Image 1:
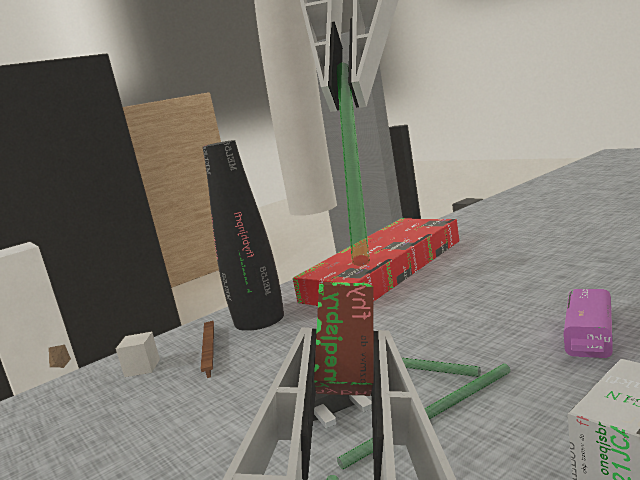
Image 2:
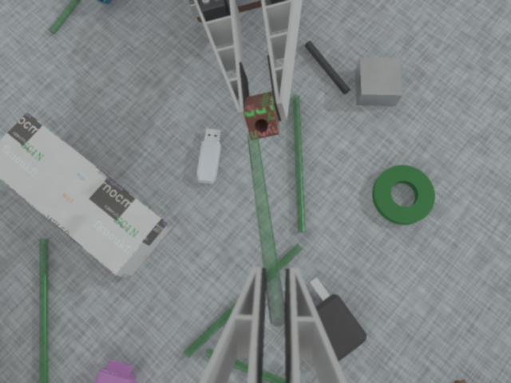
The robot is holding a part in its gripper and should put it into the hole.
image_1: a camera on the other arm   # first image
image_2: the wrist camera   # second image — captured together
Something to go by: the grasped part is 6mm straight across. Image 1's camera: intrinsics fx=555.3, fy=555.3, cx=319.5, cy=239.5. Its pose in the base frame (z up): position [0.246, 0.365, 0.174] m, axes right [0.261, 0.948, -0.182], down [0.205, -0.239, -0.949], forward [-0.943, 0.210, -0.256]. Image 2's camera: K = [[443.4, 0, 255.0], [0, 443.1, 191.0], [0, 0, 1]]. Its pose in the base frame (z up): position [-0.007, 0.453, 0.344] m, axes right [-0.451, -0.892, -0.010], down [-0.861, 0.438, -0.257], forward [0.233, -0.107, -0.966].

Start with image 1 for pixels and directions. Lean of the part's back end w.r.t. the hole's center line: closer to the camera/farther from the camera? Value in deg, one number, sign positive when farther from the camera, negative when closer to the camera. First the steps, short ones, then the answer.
Tip at (360, 260)
50 mm back along its center line: (351, 161)
If it were straight, that would be at (362, 139)
The difference has a component of 18.1 px farther from the camera
At about 1.57 px/mm, that's 18.1 / 1.57 = 11.5 mm
Its back end leans asin(11.5 / 50) = 13° that way, so its tip points closer to the camera
Final answer: 13
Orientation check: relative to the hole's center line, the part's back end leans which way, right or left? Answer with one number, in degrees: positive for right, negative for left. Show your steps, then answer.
Tip at (360, 260)
50 mm back along its center line: (351, 161)
If it were straight, that would be at (362, 139)
The difference has a component of 10.6 px left
At about 2.61 px/mm, that's 10.6 / 2.61 = 4.1 mm
Its back end leans asin(4.1 / 50) = 5° that way, so its tip points right
Final answer: -5
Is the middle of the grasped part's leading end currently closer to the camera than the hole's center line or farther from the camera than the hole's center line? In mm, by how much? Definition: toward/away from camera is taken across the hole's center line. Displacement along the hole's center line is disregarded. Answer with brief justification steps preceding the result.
Image 1: tip at (360, 260), hole at (345, 291)
Image 2: tip at (252, 136), hole at (261, 125)
Let g be the gap along the axis, d the offset away from image 1's camera, and s the offset to the right in image 1
s ≈ 4.7 mm
In image 1 it looks 10.5 mm out along the axis: 0.93 g - 0.38 d + 0.01 s = 10.5
In image 2 it looks 6.4 mm out along the axis: 0.36 g + 0.88 d + 0.3 s = 6.4
Solving: g = 11.6 mm, d = 0.9 mm
Final answer: farther, 0.9 mm
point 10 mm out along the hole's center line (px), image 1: (346, 263)
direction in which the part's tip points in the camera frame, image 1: [0.03, 0.76, -0.65]
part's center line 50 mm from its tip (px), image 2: (261, 197)
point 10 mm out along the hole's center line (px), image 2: (260, 132)
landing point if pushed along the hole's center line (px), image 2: (253, 128)
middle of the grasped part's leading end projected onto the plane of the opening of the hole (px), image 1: (360, 293)
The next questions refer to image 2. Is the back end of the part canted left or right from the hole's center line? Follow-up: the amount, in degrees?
right, 9 degrees
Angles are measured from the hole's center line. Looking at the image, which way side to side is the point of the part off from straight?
Left
